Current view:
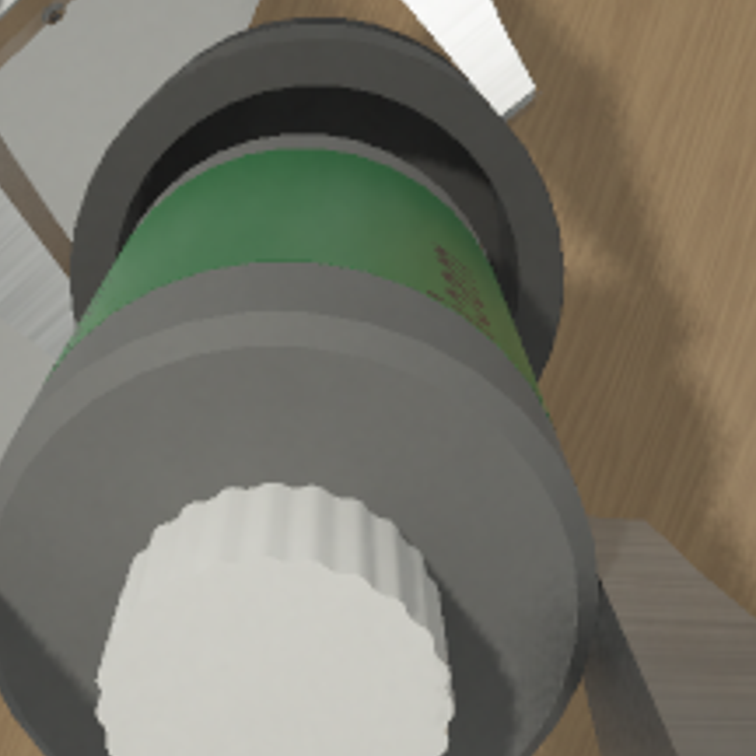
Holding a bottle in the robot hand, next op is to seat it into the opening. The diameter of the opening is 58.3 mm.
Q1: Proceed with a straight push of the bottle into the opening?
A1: Yes. It's lined up and straight, so slide it straight in.
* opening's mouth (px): [316, 288]
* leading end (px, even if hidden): [304, 321]
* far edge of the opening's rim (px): [306, 475]
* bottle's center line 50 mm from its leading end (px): [292, 475]
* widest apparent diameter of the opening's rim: 404 px
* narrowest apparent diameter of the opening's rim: 387 px
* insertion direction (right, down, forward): [-0.01, -0.31, 0.95]
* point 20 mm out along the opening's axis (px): [314, 330]
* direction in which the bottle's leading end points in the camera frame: [0.00, -0.32, 0.95]
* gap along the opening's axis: 11.3 mm
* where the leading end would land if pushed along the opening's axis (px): [306, 297]
